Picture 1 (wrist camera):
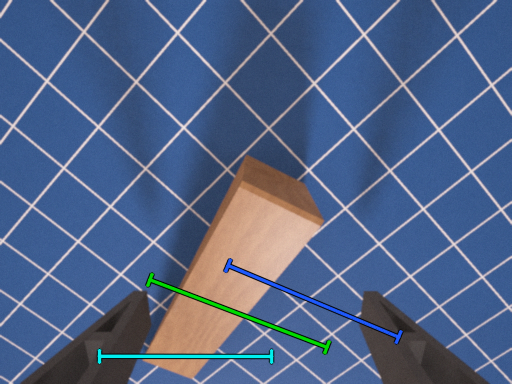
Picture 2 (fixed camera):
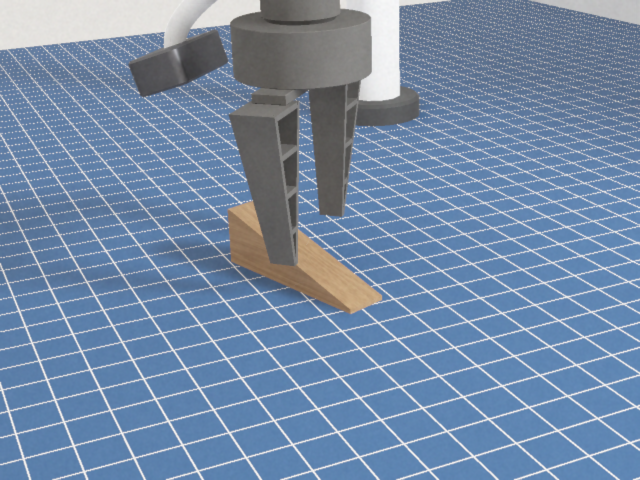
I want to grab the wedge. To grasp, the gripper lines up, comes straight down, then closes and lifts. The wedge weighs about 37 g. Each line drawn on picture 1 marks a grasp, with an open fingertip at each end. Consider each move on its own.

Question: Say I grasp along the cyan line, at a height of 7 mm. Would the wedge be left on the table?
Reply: Yes

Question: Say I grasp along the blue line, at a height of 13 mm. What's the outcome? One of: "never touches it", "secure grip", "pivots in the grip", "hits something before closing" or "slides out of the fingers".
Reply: hits something before closing
